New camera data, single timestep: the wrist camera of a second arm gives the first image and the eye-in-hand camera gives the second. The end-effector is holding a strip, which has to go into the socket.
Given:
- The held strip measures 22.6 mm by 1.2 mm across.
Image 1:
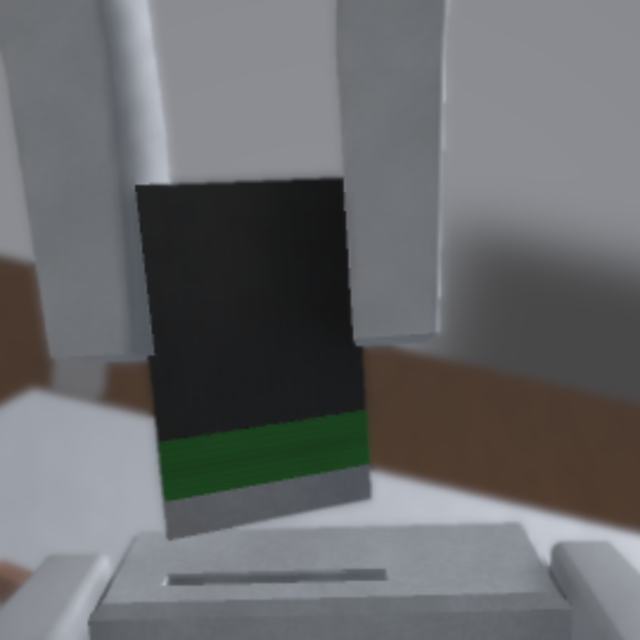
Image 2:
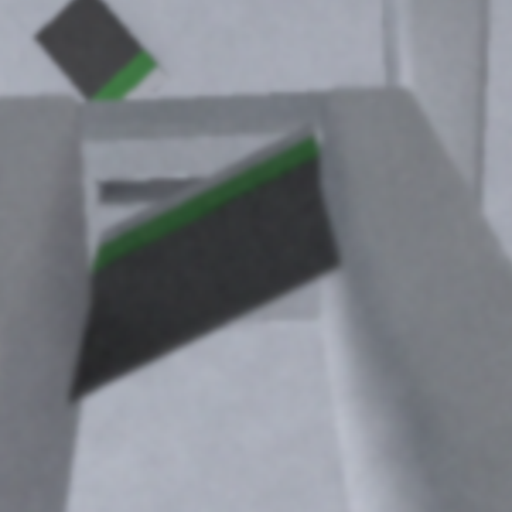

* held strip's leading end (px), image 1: (273, 517)
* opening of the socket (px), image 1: (275, 577)
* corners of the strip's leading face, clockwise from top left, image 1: (166, 537), (367, 496), (372, 499), (169, 540)
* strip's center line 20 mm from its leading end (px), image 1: (258, 326)
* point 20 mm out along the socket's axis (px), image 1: (266, 400)
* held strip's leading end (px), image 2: (208, 182)
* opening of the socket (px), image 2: (216, 187)
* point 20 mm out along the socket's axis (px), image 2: (206, 246)
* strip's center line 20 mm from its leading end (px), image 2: (205, 258)
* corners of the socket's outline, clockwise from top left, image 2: (99, 181), (333, 171), (335, 194), (100, 204)
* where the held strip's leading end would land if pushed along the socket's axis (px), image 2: (212, 163)
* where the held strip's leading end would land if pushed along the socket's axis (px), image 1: (277, 587)
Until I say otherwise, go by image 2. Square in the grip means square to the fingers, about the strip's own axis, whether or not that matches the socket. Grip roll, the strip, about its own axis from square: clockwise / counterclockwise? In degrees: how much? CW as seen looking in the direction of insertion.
27° counterclockwise
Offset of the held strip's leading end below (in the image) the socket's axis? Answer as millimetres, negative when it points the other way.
-2.5
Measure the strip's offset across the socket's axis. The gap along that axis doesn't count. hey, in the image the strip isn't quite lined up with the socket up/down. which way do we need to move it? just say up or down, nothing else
down
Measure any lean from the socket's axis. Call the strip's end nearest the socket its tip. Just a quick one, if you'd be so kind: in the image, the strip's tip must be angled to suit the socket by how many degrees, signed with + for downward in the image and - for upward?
+3°
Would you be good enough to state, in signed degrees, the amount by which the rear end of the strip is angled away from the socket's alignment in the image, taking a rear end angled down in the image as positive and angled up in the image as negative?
+3°
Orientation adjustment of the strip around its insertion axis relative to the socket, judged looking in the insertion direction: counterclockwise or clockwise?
clockwise
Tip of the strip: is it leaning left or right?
Left.
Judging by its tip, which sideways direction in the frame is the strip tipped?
Left
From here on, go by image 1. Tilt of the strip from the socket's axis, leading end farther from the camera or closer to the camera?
closer
